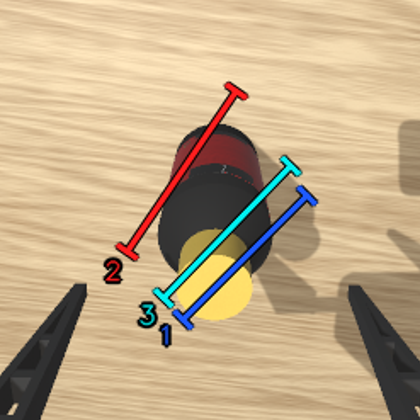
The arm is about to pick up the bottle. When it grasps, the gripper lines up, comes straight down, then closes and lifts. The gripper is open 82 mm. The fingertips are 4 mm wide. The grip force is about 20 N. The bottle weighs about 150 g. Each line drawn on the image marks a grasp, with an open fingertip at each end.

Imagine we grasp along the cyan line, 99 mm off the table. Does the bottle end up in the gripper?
Yes.
